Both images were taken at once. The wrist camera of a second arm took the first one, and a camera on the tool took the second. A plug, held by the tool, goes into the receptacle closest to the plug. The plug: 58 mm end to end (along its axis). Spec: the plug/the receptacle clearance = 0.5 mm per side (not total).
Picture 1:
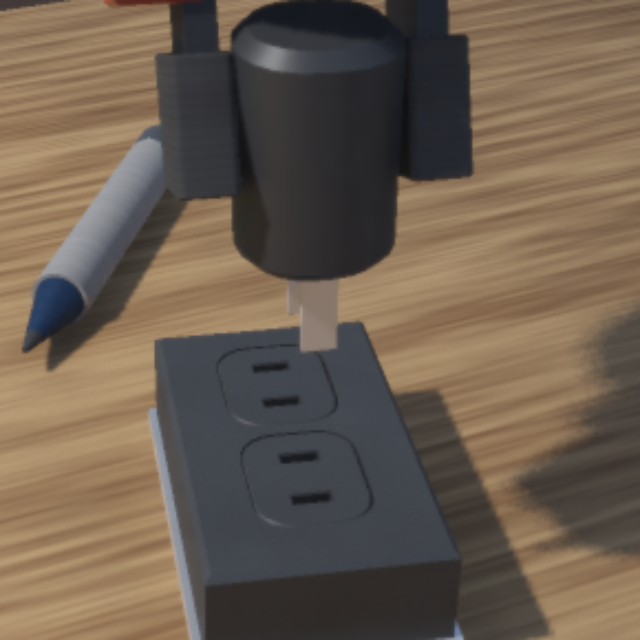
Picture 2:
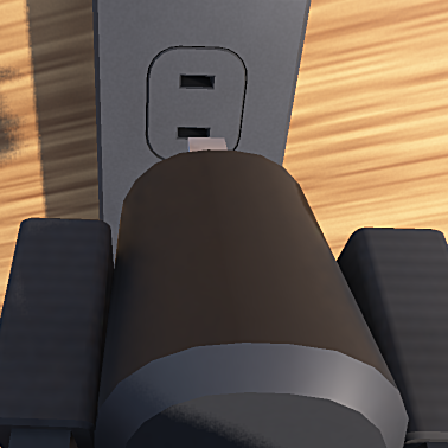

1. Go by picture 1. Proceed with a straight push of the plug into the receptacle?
Yes. It's lined up and straight, so guide it straight in.
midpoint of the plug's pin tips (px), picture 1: x=310, y=330
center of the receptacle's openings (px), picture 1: x=305, y=476
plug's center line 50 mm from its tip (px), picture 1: x=316, y=72
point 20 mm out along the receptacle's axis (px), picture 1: x=308, y=391
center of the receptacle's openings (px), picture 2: x=194, y=108
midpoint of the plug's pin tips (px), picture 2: x=202, y=173
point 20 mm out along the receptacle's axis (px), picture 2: x=199, y=142
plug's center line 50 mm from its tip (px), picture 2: x=238, y=398
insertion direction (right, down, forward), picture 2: [0.03, -0.52, 0.85]
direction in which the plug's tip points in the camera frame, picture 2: [0.02, -0.52, 0.85]
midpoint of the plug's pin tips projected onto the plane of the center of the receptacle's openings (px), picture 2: x=194, y=109
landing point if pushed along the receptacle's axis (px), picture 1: x=306, y=476
